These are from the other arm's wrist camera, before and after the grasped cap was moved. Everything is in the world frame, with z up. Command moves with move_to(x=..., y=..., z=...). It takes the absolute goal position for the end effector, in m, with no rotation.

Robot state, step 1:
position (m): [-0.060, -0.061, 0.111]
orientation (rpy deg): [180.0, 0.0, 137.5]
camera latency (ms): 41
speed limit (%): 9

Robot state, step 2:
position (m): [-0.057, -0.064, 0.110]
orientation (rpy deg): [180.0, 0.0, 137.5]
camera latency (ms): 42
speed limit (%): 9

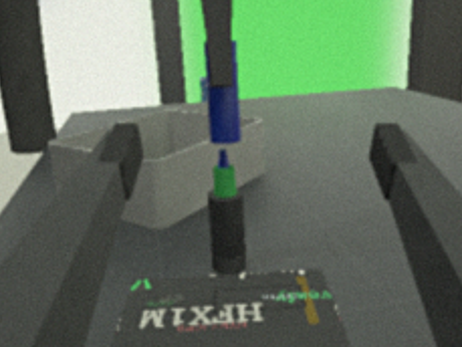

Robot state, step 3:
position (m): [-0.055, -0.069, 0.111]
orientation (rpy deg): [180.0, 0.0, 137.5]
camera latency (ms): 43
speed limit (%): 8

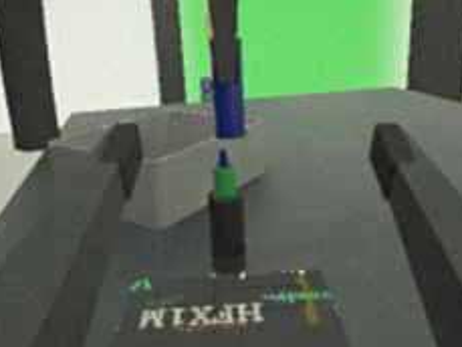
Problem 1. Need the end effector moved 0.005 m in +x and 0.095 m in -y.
move_to(x=-0.050, y=-0.164, z=0.111)
